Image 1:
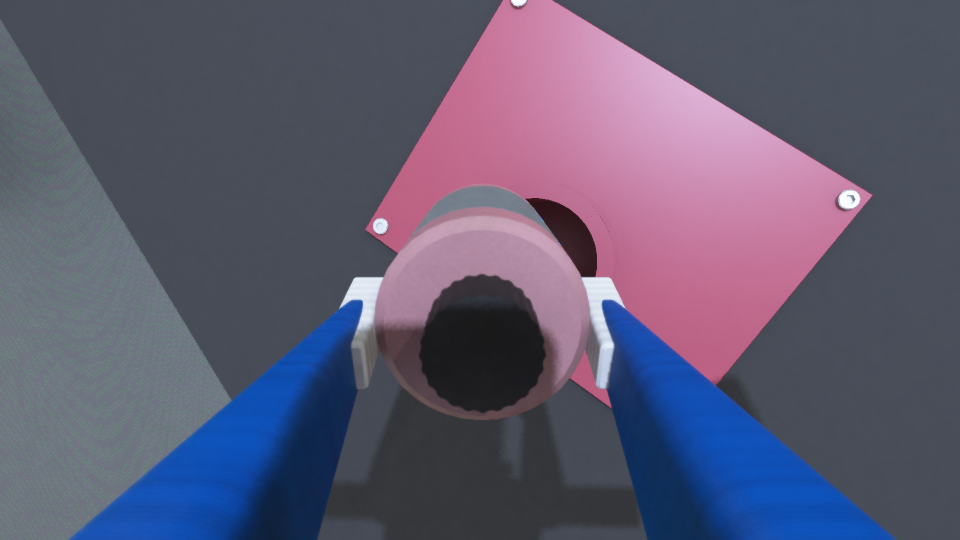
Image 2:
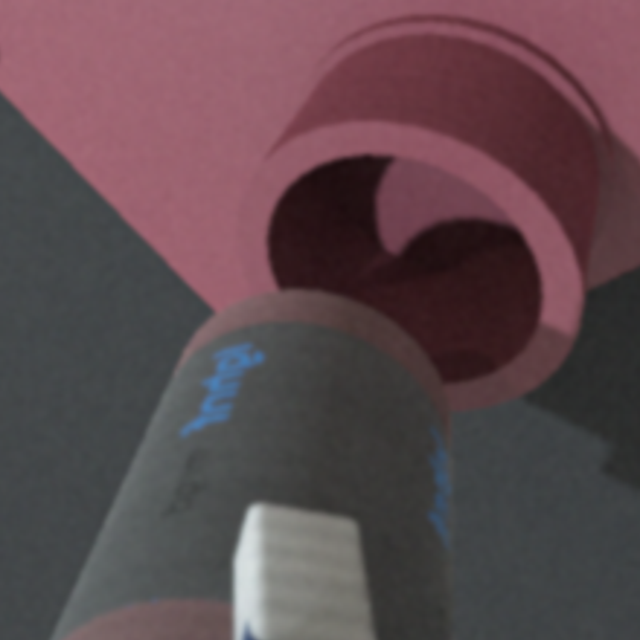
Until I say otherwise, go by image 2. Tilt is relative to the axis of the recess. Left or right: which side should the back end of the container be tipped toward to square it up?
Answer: Left
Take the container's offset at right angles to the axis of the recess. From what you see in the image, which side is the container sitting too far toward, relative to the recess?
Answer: The left
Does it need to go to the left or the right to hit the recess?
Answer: right
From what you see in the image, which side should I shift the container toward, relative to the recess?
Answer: The right
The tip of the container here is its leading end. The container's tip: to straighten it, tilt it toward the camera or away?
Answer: Toward, by 14°.
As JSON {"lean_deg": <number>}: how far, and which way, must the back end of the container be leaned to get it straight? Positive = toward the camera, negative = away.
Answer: {"lean_deg": -14}
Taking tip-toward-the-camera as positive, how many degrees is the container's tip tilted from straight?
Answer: -14 degrees
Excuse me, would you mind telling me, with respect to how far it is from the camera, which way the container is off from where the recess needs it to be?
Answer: Too far from the camera
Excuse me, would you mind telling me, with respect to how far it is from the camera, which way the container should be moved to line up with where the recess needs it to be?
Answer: Nearer the camera
